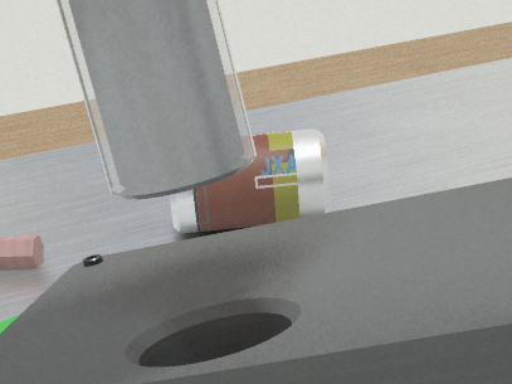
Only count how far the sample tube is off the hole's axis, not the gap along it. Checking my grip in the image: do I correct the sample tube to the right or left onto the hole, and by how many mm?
Left, 2.1 mm
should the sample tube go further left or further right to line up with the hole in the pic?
further left
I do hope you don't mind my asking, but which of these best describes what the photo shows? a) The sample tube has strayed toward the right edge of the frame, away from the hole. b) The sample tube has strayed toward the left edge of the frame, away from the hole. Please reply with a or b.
a
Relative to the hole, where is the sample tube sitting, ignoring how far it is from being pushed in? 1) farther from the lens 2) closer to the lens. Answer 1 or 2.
1
